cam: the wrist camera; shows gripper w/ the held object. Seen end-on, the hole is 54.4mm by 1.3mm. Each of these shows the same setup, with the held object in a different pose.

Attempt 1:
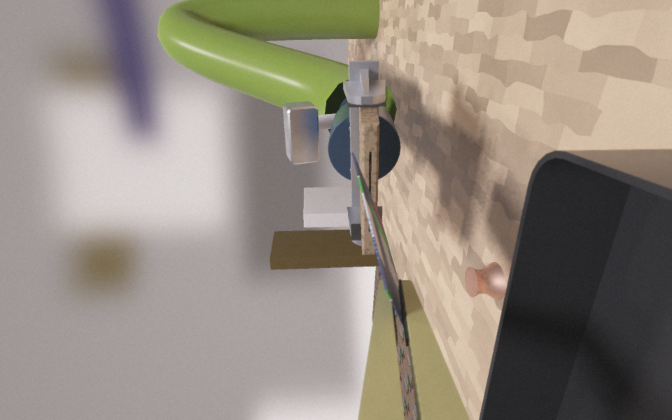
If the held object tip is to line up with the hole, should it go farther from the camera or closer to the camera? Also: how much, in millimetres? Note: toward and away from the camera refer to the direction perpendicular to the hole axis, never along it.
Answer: farther, 9 mm
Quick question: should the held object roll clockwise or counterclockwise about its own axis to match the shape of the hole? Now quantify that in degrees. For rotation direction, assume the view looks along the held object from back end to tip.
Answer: clockwise, 18.7°
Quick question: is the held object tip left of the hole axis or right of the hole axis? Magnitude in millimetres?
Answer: left, 1 mm
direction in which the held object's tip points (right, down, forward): [-0.10, -0.66, 0.75]

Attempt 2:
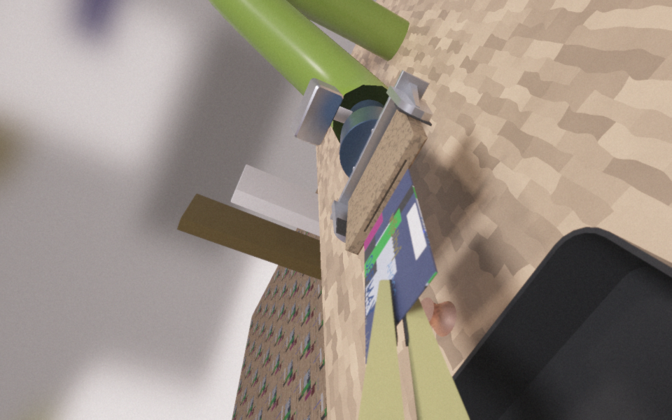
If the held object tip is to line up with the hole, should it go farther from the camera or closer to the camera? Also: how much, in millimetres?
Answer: 0 mm
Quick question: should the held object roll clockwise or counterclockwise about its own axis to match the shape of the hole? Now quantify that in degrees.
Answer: 0.0°
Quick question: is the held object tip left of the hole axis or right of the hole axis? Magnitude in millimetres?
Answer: 0 mm
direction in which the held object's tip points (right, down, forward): [0.06, -0.50, 0.86]

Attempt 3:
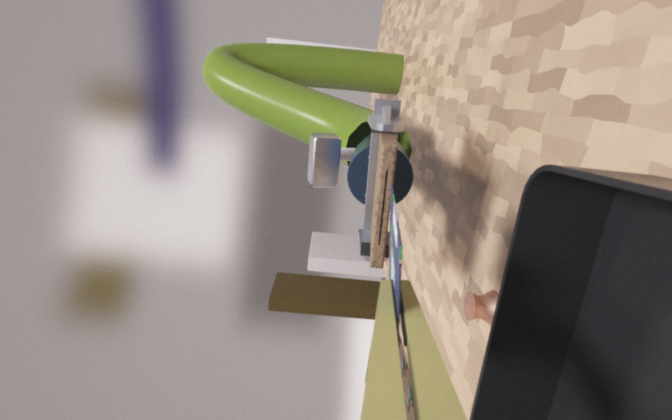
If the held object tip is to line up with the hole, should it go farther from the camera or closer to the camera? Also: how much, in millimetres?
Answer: closer, 1 mm
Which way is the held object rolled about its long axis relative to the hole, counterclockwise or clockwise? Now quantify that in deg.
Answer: counterclockwise, 4.6°
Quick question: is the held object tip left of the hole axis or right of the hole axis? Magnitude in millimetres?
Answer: right, 4 mm
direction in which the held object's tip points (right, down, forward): [0.11, -0.31, 0.94]

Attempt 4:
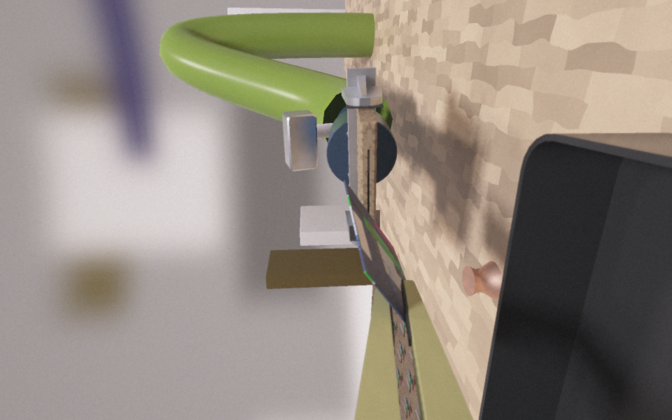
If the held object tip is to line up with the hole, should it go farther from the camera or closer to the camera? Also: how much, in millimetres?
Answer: closer, 7 mm
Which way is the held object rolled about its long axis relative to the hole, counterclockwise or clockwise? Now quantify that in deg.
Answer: counterclockwise, 31.8°
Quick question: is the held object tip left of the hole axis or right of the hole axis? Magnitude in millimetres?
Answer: left, 1 mm
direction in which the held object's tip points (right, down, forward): [-0.06, -0.44, 0.90]

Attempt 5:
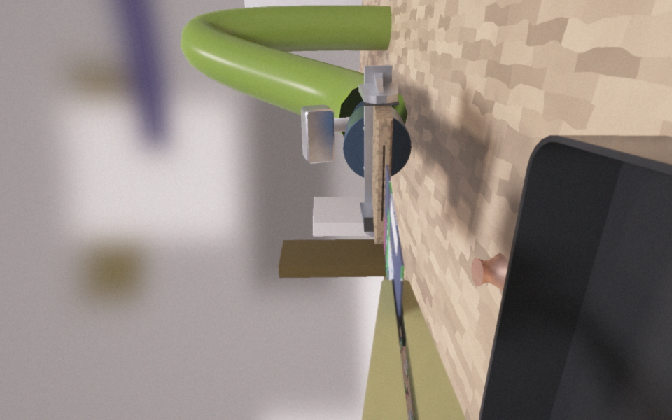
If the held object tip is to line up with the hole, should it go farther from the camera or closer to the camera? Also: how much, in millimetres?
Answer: 0 mm
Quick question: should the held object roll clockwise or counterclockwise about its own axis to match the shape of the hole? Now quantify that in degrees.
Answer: 0.0°
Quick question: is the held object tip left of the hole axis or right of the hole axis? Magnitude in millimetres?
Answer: 0 mm
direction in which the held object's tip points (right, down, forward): [0.06, -0.50, 0.86]

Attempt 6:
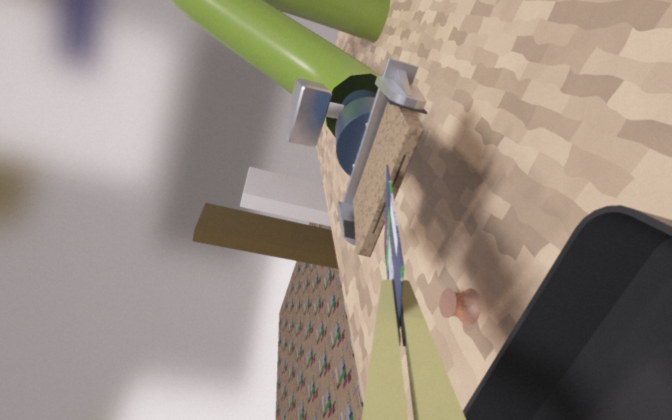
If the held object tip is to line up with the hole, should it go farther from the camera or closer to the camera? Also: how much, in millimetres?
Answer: closer, 4 mm
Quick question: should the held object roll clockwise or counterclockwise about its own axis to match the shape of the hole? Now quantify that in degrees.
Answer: clockwise, 17.7°
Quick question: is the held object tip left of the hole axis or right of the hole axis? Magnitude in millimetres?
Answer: left, 3 mm
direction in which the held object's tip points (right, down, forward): [0.06, -0.50, 0.86]

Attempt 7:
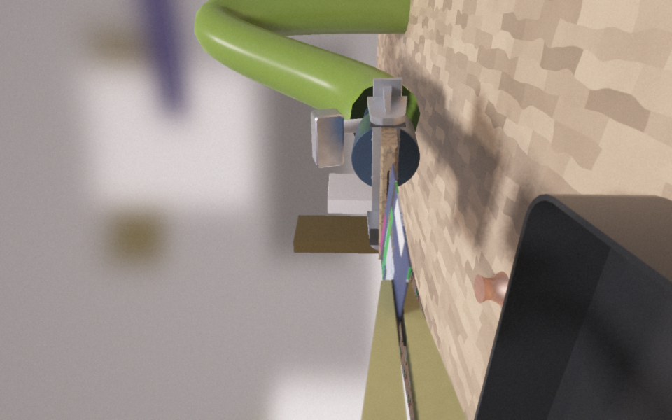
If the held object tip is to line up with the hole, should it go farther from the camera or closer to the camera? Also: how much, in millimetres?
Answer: farther, 16 mm
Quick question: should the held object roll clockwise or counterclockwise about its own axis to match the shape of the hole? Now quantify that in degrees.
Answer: counterclockwise, 5.7°
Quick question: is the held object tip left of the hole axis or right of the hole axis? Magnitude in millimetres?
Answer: 0 mm
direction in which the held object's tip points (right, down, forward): [0.06, -0.51, 0.86]
